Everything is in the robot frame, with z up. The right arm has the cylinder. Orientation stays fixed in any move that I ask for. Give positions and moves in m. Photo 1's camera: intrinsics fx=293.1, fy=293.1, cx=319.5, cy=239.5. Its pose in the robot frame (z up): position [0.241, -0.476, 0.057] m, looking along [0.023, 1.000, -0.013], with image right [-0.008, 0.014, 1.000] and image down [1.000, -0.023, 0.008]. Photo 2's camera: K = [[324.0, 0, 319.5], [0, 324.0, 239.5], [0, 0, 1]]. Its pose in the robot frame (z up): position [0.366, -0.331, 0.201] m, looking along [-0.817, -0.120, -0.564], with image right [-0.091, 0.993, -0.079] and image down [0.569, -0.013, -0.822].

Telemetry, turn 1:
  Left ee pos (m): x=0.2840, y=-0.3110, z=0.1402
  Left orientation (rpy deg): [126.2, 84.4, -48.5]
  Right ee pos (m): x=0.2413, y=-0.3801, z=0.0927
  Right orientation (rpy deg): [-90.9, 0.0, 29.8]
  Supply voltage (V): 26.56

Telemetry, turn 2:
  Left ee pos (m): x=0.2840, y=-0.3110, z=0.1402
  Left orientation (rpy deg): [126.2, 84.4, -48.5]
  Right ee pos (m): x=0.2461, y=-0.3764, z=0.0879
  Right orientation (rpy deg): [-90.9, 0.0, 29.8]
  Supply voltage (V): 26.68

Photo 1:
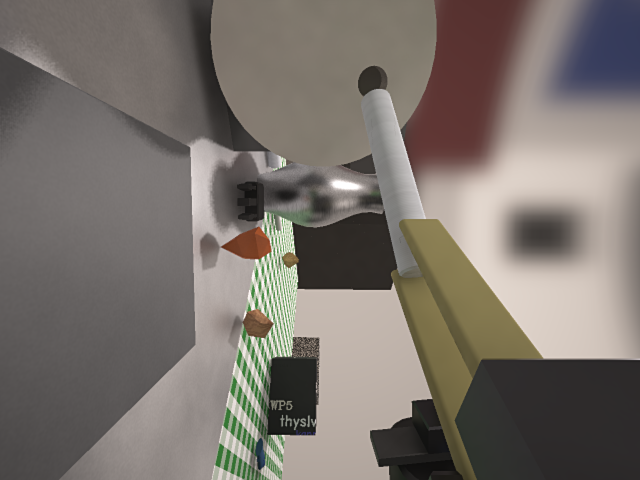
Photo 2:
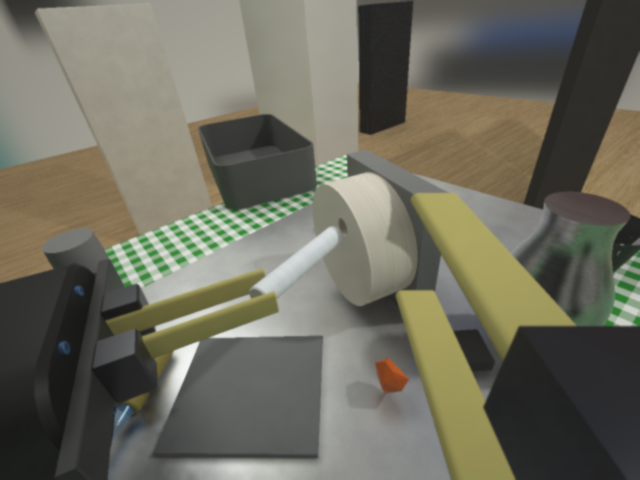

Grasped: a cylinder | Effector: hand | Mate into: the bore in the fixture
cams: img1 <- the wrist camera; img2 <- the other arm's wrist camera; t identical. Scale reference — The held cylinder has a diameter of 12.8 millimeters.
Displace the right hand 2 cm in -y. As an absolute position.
x=0.2461, y=-0.3964, z=0.0879
